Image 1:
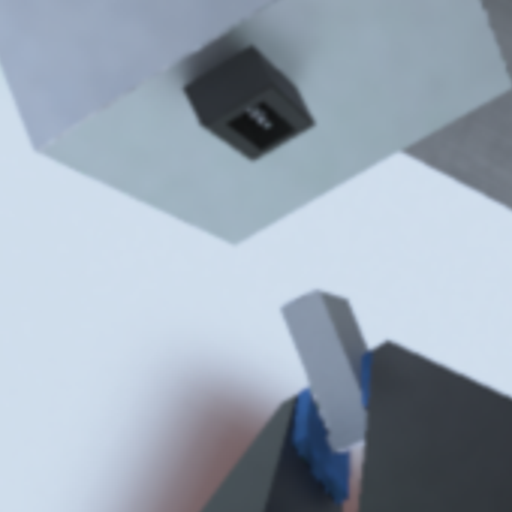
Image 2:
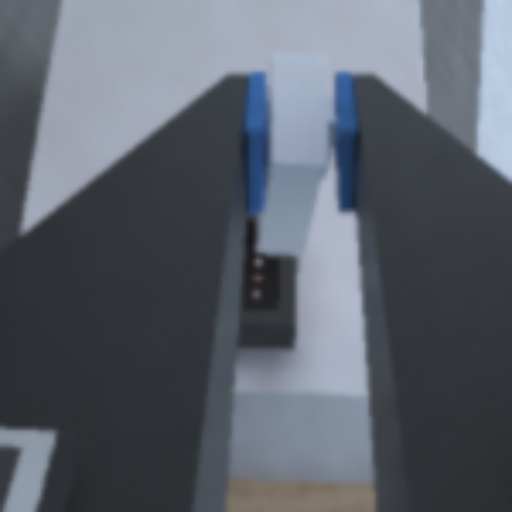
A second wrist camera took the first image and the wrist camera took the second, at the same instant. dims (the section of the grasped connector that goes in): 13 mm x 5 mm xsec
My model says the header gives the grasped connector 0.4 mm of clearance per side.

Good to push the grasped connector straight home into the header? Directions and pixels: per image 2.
Not yet. Swing the grasped connector's back end 5° left and 3° towards the camera, pivoting on its leading end. Shift the grasped connector 3 mm left and 7 mm away from the camera. Then push it straight in.
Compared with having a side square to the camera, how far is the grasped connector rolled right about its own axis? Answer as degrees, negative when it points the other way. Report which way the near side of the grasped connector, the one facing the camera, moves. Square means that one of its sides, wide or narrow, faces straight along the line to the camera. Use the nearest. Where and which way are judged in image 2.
+8
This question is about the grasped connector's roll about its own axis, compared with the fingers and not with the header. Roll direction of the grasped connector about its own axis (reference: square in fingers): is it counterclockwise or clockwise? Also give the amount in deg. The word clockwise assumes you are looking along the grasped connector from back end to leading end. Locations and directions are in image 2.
0°
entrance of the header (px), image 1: (262, 126)
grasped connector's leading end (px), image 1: (314, 300)
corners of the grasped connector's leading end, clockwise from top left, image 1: (278, 305), (317, 287), (347, 296), (311, 312)
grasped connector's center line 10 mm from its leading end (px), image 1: (346, 379)
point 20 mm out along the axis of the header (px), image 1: (328, 258)
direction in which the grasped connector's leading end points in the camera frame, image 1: [-0.38, -0.91, 0.16]
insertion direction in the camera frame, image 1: [-0.44, -0.87, 0.22]
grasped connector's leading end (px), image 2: (280, 206)
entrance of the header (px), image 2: (258, 264)
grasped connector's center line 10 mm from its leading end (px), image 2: (291, 152)
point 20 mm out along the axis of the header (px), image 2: (259, 181)
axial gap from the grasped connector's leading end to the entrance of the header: 26 mm
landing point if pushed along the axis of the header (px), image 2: (276, 312)
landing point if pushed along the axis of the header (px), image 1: (226, 122)
